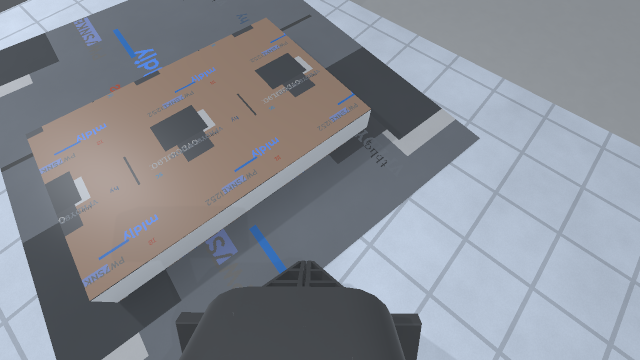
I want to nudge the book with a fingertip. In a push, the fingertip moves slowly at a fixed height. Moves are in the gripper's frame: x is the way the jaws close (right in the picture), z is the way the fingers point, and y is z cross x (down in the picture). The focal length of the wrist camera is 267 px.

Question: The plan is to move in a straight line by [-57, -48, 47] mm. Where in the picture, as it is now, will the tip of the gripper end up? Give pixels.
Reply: [230, 168]

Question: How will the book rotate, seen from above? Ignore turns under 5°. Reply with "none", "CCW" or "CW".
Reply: none

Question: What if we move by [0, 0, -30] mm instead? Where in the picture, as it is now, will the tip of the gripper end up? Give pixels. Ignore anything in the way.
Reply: [302, 302]

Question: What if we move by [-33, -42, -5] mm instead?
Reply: [243, 205]
